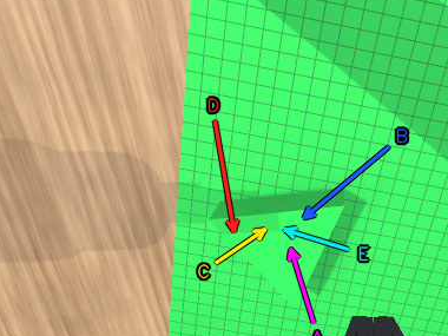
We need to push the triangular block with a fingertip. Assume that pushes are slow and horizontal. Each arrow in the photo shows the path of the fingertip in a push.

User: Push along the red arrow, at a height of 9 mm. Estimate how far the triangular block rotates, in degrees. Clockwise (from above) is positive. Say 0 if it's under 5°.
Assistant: -29
